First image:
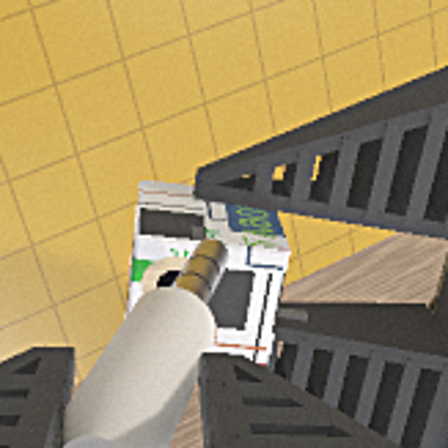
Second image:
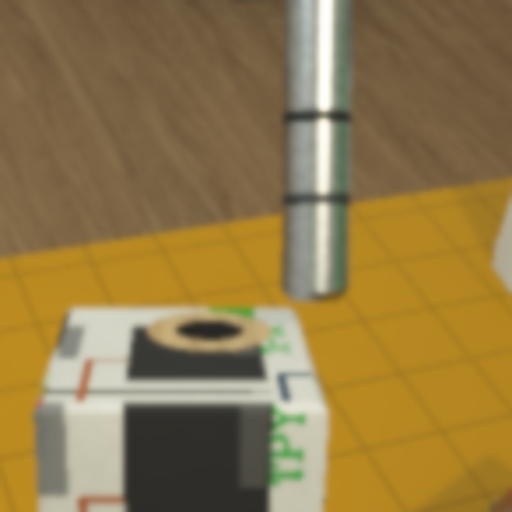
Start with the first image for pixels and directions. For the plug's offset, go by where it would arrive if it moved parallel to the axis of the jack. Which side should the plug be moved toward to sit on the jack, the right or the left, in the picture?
left

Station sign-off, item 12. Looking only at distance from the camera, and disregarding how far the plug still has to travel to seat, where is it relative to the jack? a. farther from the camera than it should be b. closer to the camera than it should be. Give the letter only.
b

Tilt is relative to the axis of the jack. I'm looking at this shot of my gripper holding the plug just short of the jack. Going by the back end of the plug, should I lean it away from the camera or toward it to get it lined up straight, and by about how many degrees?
Away from the camera, 3°

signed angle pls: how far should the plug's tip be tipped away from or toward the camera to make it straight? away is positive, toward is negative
-3°

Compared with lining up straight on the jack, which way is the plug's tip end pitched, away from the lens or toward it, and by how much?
Away from the lens, 3°

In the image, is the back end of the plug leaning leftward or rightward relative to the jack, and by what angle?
Leftward, 14°

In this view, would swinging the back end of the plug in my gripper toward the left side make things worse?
Yes

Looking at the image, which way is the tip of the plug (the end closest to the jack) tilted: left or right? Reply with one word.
right
